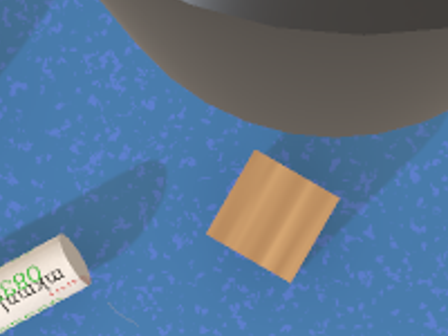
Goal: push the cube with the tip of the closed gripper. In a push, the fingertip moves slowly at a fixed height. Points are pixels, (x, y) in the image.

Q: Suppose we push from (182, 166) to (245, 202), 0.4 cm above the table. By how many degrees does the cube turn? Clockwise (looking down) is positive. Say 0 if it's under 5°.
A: 0
